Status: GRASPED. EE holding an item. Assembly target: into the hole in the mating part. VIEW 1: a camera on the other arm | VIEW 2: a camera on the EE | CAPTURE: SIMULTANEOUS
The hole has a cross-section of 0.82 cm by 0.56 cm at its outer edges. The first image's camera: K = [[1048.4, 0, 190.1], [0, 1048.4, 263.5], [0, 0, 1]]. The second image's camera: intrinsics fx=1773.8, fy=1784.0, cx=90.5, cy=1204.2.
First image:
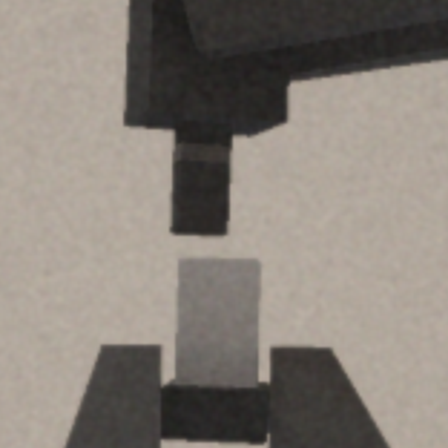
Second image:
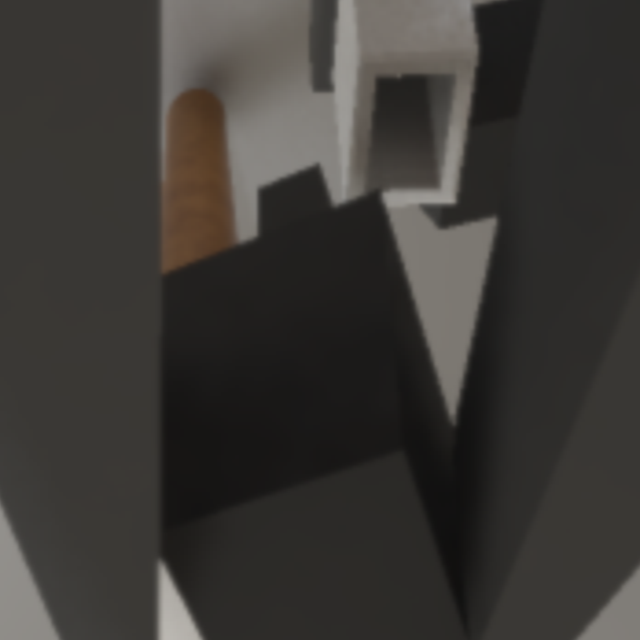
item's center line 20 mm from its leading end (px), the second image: [313, 404]
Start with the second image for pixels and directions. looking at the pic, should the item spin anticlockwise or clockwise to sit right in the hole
clockwise
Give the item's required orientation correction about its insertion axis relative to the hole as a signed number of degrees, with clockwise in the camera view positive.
22°
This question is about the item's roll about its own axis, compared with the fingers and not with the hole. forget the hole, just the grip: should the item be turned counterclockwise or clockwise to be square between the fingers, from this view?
clockwise
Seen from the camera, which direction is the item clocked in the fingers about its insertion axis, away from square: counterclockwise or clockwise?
counterclockwise
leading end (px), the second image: [304, 219]
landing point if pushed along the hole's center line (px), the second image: [301, 189]
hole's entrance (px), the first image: [221, 258]
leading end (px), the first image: [198, 235]
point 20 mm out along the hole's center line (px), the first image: [225, 110]
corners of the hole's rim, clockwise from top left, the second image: [375, 75], [457, 72], [440, 189], [364, 192]
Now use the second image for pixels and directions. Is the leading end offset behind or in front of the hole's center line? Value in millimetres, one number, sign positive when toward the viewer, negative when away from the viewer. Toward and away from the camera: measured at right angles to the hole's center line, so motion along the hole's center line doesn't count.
-2.4
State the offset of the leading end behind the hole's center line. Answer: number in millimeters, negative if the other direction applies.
2.4
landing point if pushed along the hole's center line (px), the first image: [198, 259]
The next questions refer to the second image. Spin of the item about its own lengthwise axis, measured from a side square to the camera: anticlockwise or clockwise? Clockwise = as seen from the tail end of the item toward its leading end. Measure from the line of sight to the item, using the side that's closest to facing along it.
anticlockwise
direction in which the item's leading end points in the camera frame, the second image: [0.02, -0.88, 0.48]
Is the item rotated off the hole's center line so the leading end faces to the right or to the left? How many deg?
1° right
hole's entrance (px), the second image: [409, 134]
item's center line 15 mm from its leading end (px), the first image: [203, 130]
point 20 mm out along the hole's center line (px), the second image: [431, 318]
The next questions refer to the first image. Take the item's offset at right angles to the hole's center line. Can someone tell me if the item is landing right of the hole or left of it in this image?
It's landing left of it.
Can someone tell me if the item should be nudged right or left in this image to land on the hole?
It should be nudged right.
